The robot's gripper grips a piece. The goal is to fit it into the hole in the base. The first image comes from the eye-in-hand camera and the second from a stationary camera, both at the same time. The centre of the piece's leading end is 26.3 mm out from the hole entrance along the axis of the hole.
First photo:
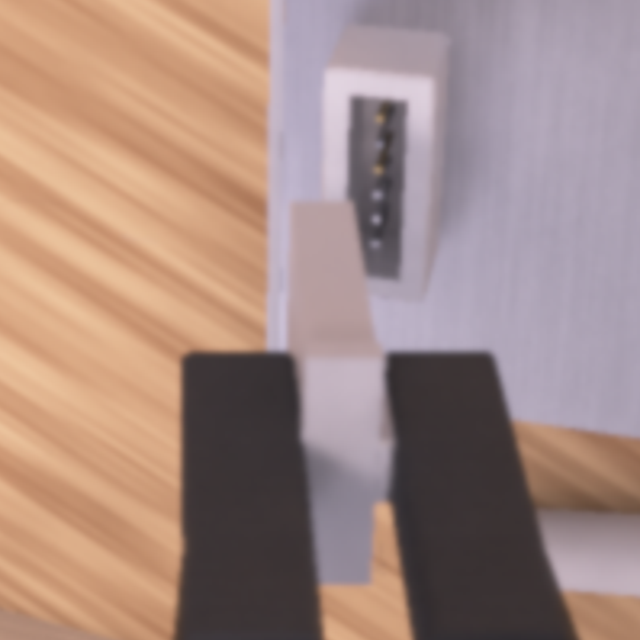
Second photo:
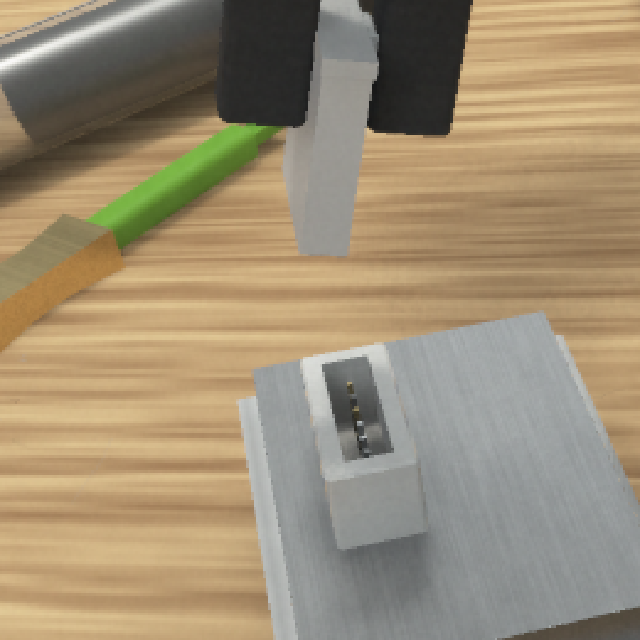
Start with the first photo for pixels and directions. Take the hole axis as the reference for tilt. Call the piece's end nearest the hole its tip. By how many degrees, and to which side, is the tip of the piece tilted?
14.7° to the left

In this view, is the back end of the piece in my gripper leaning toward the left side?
No

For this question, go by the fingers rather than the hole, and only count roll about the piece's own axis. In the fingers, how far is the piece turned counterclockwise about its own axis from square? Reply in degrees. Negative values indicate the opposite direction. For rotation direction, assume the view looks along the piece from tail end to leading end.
0.0
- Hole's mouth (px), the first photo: [375, 189]
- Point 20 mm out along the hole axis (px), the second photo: [333, 270]
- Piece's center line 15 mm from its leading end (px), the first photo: [329, 400]
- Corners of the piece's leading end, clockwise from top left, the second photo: [281, 170], [326, 173], [347, 258], [298, 256]
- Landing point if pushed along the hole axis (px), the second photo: [344, 393]
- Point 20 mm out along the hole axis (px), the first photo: [340, 293]
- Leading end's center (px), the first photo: [317, 299]
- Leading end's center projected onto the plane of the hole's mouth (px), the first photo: [365, 160]

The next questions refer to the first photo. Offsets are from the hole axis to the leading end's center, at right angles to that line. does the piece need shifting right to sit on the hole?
yes

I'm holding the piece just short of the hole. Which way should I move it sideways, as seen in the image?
Right.
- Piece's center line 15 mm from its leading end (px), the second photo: [328, 97]
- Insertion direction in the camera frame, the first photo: [0.26, -0.41, 0.87]
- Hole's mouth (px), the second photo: [356, 406]

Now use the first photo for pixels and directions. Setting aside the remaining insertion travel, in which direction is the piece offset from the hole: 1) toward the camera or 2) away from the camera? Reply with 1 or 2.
1

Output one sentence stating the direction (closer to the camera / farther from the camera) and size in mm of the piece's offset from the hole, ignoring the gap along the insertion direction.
The piece is 2.9 mm closer to the camera.
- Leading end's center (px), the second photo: [313, 213]

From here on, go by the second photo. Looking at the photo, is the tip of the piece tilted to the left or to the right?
To the left.

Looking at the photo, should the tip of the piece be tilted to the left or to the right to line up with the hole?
To the right.
